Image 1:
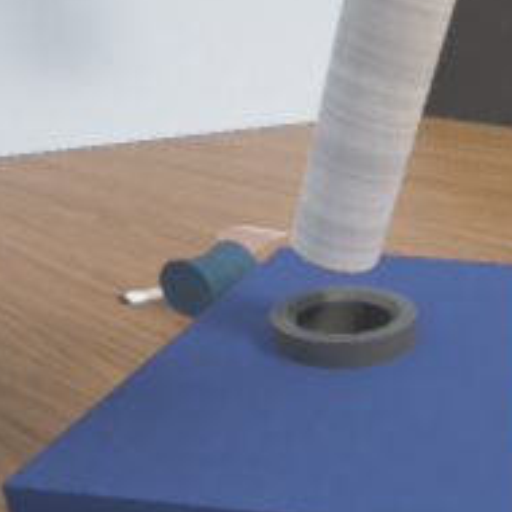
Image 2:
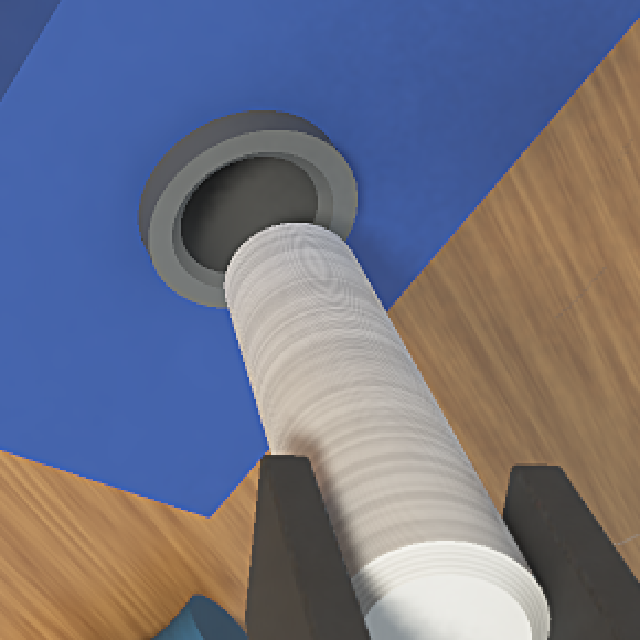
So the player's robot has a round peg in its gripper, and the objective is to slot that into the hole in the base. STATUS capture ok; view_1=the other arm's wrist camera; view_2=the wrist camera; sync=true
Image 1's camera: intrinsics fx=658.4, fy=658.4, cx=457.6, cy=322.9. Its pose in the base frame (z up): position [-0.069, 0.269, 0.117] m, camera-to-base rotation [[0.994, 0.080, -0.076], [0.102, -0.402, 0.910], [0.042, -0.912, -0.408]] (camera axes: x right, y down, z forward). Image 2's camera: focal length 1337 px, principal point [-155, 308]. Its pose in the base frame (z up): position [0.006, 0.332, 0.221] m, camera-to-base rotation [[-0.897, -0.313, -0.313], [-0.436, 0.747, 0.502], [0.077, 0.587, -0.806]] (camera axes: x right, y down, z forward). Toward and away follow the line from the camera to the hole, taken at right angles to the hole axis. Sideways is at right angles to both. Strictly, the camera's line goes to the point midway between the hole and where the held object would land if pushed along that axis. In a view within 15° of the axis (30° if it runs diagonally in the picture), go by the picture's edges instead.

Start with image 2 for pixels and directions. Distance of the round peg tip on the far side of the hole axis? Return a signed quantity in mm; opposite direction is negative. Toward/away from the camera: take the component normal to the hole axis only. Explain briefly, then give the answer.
Image 2: tip at [288, 278], hole at [252, 223]
Image 1: tip at [332, 256], hole at [344, 310]
Let g be the gap along the axis, d the offset away from image 2's camera, and s the offset to the right in image 2
s ≈ 0.3 mm
In image 2 it looks 9.1 mm out along the axis: 0.62 g + 0.78 d = 9.1
In image 1 it looks 11.1 mm out along the axis: 0.92 g + 0.28 d - 0.28 s = 11.1
Solving: g = 11.4 mm, d = 2.6 mm
So: +2.6
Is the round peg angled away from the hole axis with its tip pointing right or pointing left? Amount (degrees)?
Right, 3°
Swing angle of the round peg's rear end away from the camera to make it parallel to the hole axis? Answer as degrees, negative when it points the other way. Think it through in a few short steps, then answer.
If it were straight, the round peg would be seen about 41° from end-on
It's seen about 24° from end-on
Its rear end leans 41 - 24 = 17° towards the camera, so its tip points away from the camera
So: +17
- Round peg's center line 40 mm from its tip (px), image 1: [383, 59]
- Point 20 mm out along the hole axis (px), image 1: [341, 217]
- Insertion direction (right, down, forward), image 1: [-0.04, 0.91, 0.41]
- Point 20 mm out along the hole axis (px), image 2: [301, 303]
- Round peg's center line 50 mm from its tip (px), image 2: [364, 458]
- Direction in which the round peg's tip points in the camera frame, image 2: [0.14, -0.40, 0.91]
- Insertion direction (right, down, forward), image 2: [-0.08, -0.59, 0.81]
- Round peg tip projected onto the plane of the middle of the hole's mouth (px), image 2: [261, 233]
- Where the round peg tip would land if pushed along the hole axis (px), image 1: [334, 308]
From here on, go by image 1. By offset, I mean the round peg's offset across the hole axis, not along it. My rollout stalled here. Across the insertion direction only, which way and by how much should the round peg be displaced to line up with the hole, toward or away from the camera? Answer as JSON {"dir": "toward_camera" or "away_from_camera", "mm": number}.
{"dir": "toward_camera", "mm": 1.5}
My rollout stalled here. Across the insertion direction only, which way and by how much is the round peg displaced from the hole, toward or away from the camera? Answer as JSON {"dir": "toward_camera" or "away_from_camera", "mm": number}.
{"dir": "away_from_camera", "mm": 1.5}
